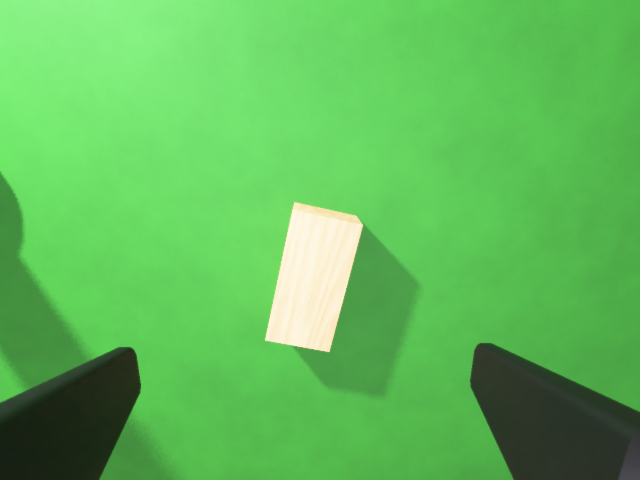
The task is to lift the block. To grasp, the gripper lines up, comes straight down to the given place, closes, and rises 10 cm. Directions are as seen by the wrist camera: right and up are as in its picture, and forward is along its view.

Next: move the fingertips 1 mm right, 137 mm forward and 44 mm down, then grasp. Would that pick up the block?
No
